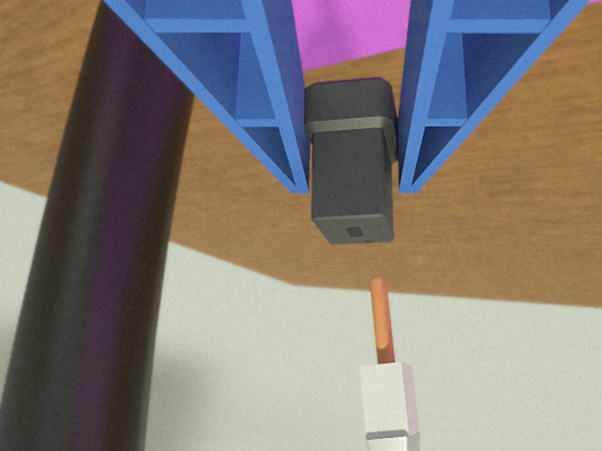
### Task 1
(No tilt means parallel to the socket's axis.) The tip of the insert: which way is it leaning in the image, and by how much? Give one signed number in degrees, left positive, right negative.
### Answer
4.7°

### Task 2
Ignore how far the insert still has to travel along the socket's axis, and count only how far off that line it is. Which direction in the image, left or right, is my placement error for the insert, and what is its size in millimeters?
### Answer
Right, 3.8 mm
